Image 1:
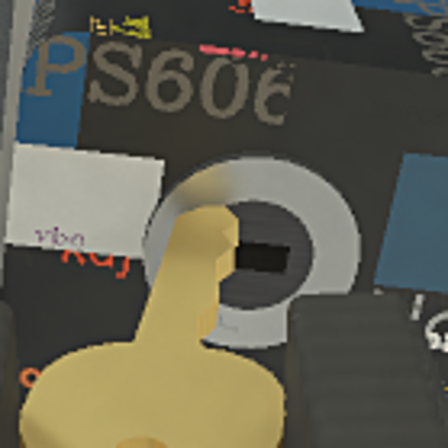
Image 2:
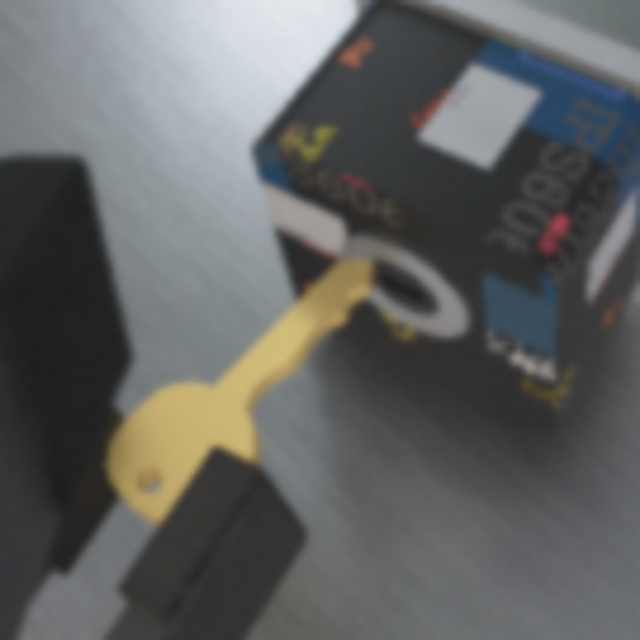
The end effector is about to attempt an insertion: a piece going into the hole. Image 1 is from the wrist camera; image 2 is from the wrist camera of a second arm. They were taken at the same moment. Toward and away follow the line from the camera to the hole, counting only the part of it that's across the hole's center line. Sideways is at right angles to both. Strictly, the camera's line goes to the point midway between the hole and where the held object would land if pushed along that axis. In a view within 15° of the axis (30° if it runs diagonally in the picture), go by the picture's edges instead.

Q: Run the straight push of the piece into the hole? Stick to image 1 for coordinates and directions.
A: Not yet. Swing the piece's tail end 10° to the right and 3° away from the viewer, pivoting on its leading end. Twist it 7° clockwise, as seen from its tail end. Shift the piece 3.2 mm to the right and 5.6 mm away from the viewer. Then slide it straight in.
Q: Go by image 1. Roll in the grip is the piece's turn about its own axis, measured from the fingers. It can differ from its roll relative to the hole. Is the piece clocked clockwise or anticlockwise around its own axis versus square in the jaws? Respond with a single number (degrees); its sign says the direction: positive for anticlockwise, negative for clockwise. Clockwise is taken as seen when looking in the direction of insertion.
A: -1
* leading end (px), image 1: [215, 218]
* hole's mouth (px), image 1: [251, 256]
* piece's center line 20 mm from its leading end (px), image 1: [187, 311]
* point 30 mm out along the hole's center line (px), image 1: [276, 417]
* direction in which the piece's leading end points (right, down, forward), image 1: [0.16, -0.46, 0.87]
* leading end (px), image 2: [369, 266]
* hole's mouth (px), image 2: [402, 288]
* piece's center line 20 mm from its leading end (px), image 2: [276, 360]
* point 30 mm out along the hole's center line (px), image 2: [294, 448]
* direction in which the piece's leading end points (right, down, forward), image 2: [0.59, -0.66, 0.46]
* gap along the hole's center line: 1.2 mm
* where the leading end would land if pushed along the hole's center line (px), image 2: [373, 259]
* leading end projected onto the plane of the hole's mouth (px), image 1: [214, 213]
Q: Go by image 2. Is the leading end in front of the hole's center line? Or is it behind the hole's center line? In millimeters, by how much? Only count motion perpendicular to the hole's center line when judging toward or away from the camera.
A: in front, 2.3 mm
